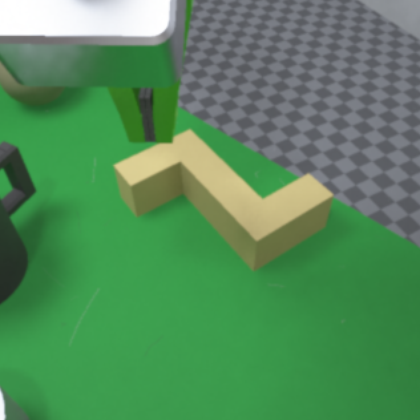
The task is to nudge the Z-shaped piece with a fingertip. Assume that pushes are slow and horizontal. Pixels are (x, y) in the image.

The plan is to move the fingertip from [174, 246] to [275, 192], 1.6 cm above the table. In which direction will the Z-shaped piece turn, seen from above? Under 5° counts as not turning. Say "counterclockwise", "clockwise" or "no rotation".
counterclockwise
